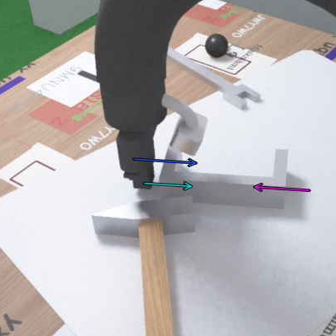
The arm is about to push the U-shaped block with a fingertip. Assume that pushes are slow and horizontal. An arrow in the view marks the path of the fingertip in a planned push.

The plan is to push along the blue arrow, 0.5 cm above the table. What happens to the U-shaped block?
It slides, and turns clockwise by about 10° (seen from above).
